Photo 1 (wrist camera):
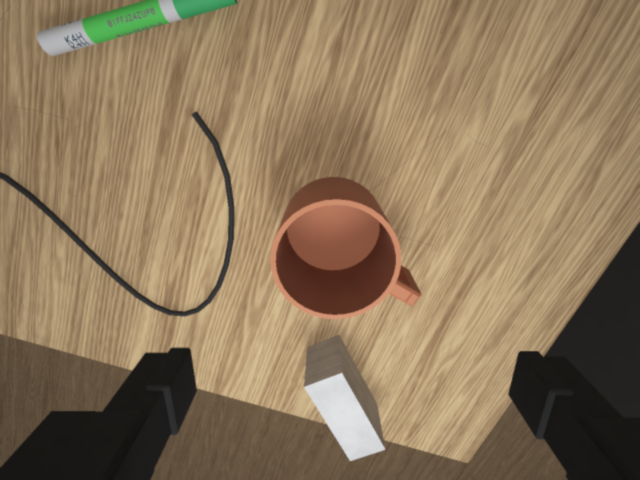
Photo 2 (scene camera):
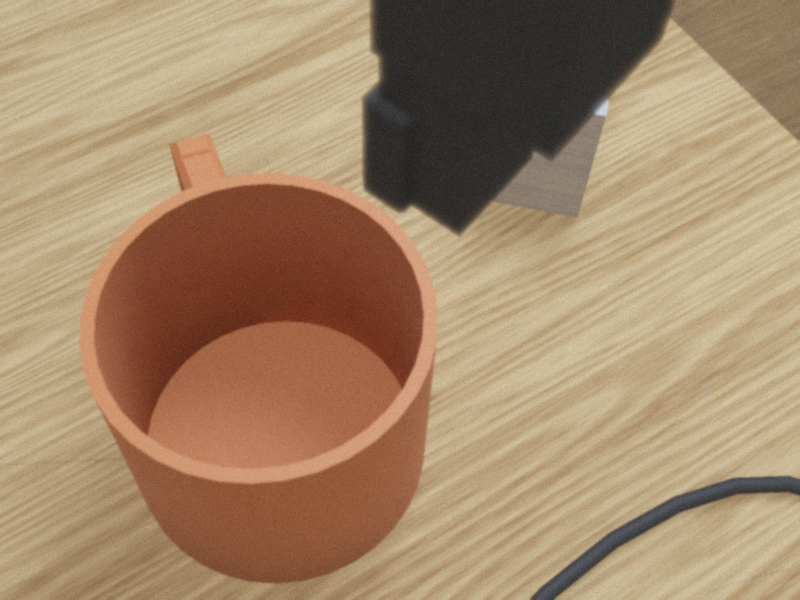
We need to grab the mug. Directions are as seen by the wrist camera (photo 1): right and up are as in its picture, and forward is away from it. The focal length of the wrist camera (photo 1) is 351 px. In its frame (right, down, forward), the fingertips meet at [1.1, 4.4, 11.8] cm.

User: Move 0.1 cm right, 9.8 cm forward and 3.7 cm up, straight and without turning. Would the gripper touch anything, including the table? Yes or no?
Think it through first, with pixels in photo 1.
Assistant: Path of the gripper's tip: [352, 371] to [339, 252]
Height above the table: 19.6 cm to 9.1 cm
Nothing is in the way.
Answer: No

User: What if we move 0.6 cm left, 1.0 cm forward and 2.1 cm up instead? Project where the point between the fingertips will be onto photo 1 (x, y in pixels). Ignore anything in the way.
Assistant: [334, 302]

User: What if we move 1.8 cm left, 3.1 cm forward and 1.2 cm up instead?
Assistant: [304, 315]

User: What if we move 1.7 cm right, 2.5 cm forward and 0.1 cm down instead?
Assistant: [389, 351]

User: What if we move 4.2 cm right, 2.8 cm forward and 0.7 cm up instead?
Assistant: [447, 329]

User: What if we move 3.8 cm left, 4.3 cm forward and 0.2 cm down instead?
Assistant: [260, 341]

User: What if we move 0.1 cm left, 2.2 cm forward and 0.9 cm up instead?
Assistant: [344, 327]

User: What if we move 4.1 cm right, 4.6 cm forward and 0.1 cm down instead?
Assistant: [431, 336]
